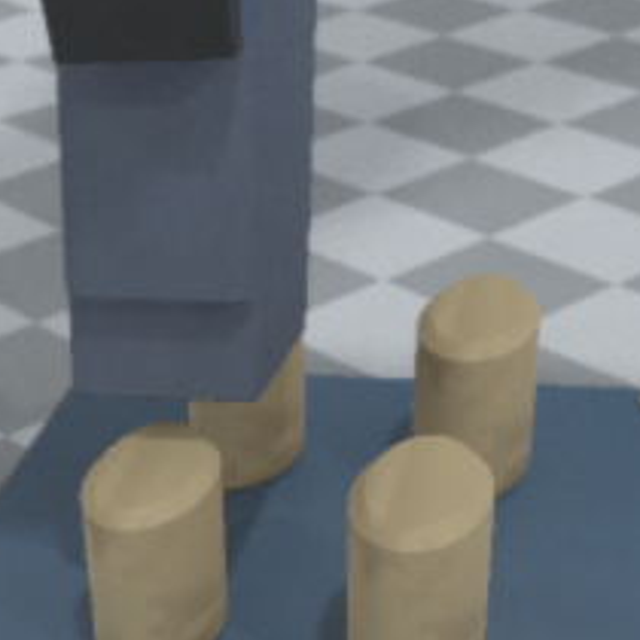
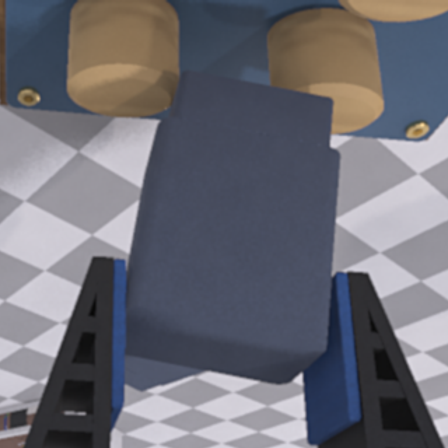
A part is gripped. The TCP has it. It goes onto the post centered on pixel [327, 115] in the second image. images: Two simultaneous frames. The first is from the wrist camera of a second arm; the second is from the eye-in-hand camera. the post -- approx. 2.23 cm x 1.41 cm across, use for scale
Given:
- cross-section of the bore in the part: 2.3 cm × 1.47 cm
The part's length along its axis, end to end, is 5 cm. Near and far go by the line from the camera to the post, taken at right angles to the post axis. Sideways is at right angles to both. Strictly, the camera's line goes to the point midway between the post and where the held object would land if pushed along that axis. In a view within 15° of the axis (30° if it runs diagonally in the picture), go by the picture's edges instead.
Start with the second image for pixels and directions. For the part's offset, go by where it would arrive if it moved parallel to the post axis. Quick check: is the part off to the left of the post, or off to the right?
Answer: It's off to the left.

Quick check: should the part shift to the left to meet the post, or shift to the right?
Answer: It should shift to the right.

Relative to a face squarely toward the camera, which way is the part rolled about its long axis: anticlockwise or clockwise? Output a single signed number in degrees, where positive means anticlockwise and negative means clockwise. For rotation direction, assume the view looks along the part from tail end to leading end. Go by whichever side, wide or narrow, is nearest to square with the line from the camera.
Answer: -11.6

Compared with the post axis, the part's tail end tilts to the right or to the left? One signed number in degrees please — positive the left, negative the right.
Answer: 7.8

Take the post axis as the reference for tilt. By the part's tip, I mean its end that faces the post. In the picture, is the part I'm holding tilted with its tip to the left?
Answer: No

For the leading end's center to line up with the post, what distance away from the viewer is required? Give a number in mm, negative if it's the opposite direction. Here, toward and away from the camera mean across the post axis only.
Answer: 7.5

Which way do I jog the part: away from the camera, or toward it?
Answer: away
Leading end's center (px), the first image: [194, 359]
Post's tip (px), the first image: [150, 463]
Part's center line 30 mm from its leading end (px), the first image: [192, 74]
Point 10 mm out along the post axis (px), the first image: [143, 376]
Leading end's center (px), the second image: [242, 121]
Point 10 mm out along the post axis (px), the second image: [331, 157]
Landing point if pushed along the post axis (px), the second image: [241, 107]
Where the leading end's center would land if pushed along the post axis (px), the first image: [195, 387]
